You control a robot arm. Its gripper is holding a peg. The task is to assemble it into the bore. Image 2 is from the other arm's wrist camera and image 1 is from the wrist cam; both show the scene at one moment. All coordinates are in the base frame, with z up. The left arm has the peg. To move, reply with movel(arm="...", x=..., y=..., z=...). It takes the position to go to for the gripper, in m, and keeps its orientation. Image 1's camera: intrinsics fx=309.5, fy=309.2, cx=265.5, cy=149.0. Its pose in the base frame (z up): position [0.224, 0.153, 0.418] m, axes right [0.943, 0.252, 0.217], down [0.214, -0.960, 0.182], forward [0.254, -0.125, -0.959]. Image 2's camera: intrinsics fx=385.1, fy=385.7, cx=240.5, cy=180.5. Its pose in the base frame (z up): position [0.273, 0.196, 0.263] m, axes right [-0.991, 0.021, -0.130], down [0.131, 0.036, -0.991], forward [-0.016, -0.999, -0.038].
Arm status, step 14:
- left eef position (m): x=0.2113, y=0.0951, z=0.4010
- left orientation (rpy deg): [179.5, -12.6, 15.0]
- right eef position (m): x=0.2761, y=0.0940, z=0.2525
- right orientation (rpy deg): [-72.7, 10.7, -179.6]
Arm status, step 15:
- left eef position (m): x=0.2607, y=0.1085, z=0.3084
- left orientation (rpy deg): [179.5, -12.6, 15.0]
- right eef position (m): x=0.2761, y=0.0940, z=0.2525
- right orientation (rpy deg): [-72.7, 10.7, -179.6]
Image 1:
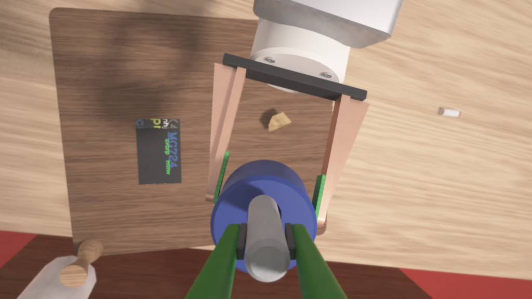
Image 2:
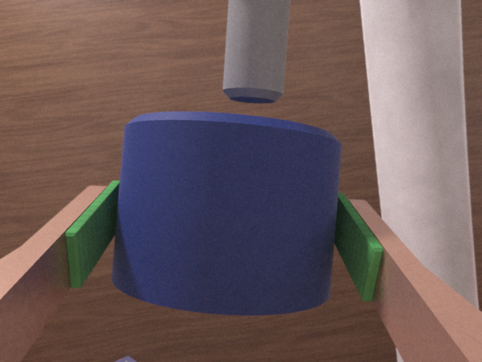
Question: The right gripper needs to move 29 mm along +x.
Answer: movel(arm="right", x=0.3051, y=0.0940, z=0.2525)
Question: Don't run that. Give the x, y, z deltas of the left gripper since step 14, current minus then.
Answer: x=0.0494, y=0.0134, z=-0.0926
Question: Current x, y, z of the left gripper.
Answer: x=0.2607, y=0.1085, z=0.3084
